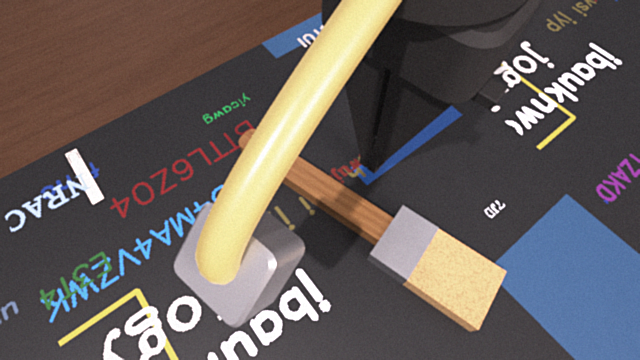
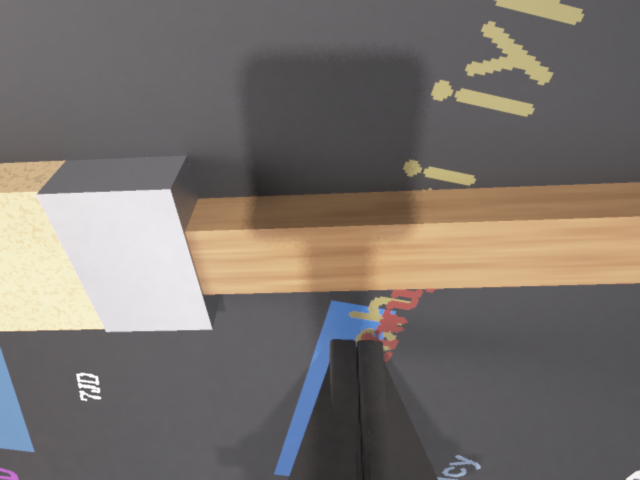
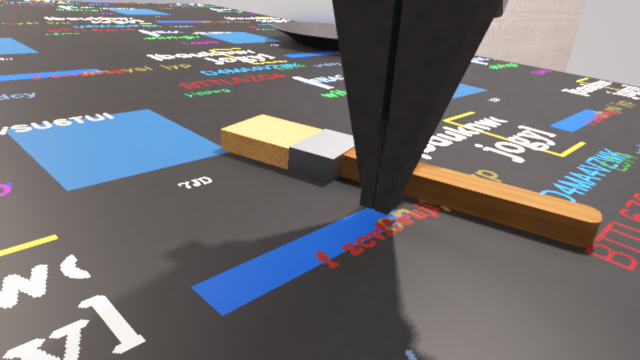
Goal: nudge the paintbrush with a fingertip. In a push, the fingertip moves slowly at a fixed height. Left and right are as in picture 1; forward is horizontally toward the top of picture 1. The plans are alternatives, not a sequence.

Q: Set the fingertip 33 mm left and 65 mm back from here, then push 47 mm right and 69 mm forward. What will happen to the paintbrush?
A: It slides, and turns clockwise by about 40° (seen from above).

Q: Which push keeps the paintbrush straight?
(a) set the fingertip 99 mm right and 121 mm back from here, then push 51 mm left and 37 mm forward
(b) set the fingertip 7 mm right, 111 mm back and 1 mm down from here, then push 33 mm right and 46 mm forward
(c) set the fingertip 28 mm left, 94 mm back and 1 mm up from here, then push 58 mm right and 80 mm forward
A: (a)

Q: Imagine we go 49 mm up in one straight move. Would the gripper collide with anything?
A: No

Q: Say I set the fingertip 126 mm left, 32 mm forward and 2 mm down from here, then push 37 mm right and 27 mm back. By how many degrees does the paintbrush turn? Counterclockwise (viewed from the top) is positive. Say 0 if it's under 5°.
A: 0

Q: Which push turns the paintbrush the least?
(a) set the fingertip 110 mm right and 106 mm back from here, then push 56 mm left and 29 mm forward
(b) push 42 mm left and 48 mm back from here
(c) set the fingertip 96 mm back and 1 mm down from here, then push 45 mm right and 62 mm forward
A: (a)
